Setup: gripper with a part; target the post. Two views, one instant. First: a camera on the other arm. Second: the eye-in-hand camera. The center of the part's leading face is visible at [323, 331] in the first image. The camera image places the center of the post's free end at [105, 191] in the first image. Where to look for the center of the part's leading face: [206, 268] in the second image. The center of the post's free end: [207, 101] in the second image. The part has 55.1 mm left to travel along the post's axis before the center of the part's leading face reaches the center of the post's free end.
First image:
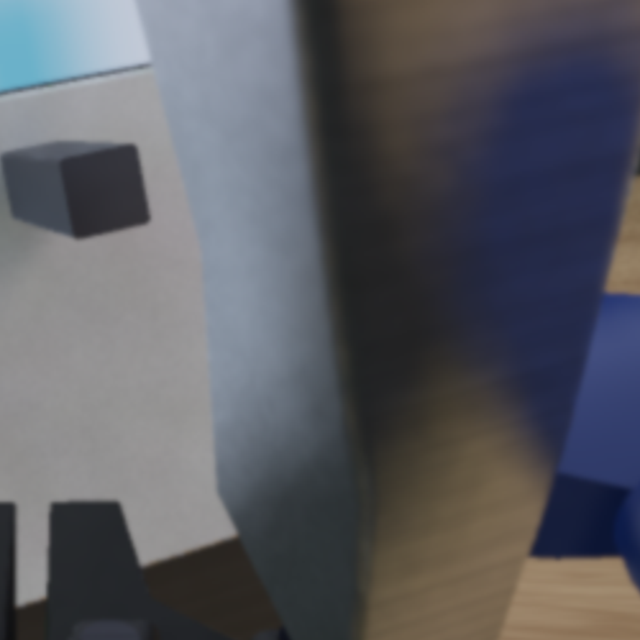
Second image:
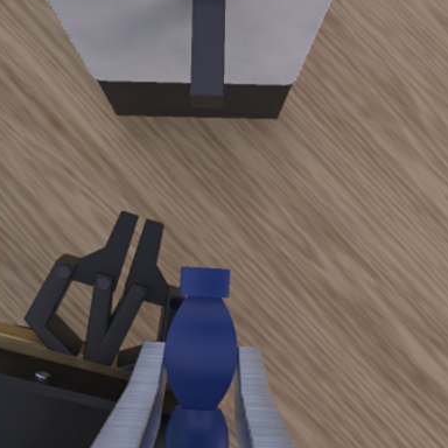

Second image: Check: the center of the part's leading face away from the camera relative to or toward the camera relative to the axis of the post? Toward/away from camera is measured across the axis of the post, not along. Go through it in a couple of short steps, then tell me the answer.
The second image: leading end at [206, 268], post at [207, 101]
The first image: leading end at [323, 331], post at [105, 191]
Let g be the gap along the axis, d the offset away from the second image's camera, and s the offset to the right in the second image
s ≈ 0.9 mm
In the second image it looks 54.8 mm out along the axis: 0.93 g + 0.37 d = 54.8
In the first image it looks 8.7 mm across the axis (down is positive): 0.93 d - 0.36 s = 8.7
Solving: g = 55.1 mm, d = 9.7 mm
Answer: away

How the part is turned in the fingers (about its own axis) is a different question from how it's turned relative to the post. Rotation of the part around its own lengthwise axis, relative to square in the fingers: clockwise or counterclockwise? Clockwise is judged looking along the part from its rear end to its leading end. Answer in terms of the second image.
counterclockwise

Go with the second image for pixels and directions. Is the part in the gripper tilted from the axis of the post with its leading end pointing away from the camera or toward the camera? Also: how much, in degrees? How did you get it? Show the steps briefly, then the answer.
Leading end at [206, 268]
50 mm back along its center line: [198, 414]
If it were straight, that would be at [203, 414]
The difference has a component of 0.3 px toward the camera
At about 0.88 px/mm, that's 0.3 / 0.88 = 0.3 mm
Its rear end leans asin(0.3 / 50) = 0° that way
Answer: 0 deg

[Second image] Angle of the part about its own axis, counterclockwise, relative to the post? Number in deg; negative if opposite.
2

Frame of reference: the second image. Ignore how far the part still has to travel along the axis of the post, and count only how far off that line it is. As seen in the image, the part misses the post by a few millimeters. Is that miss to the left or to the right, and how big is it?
To the right, 0.9 mm

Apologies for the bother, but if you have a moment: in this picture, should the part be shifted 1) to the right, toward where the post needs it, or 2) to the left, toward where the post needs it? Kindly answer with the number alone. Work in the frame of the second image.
2
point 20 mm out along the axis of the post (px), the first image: [158, 200]
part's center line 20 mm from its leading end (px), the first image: [445, 377]
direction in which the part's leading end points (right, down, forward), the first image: [-0.28, -0.06, 0.96]
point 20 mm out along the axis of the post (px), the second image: [205, 161]
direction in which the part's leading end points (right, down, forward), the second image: [0.06, -1.00, 0.06]
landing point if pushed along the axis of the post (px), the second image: [209, 112]
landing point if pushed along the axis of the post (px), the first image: [125, 262]
